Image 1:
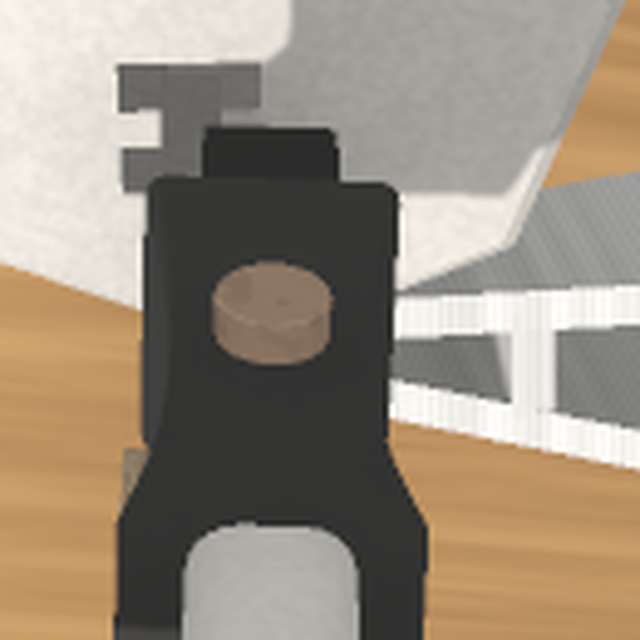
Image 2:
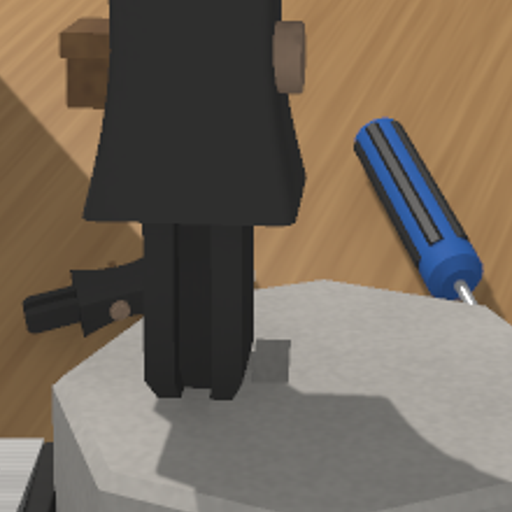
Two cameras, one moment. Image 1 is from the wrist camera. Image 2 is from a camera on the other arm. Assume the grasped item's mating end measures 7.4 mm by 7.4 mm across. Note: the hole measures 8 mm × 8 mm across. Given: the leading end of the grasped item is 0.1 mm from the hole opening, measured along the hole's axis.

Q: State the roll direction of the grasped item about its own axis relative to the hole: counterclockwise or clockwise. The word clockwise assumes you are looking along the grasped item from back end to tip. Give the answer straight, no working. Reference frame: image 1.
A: Clockwise
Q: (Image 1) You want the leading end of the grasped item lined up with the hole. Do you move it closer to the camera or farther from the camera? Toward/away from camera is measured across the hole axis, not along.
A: Closer
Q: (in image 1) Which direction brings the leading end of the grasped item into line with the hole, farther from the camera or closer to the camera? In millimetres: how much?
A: 3 mm closer
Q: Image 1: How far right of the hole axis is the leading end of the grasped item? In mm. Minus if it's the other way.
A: 4
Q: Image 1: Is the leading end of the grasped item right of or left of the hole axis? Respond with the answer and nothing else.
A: Right
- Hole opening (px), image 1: (191, 128)
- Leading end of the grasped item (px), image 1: (268, 172)
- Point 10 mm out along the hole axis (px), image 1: (185, 220)
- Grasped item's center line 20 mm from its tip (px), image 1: (268, 373)
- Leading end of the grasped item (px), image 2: (200, 381)
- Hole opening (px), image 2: (239, 359)
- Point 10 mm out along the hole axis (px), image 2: (239, 239)
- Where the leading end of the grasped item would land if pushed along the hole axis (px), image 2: (200, 383)
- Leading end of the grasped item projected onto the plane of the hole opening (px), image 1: (268, 171)
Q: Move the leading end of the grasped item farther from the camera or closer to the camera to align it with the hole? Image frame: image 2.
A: Farther
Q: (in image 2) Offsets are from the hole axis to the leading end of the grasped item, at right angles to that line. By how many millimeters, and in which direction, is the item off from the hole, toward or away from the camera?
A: 4 mm toward the camera
